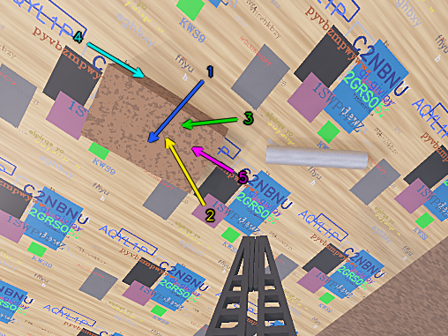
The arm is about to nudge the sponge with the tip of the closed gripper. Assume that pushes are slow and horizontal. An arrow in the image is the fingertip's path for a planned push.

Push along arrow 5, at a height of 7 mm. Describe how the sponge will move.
It slides along with almost no turn.
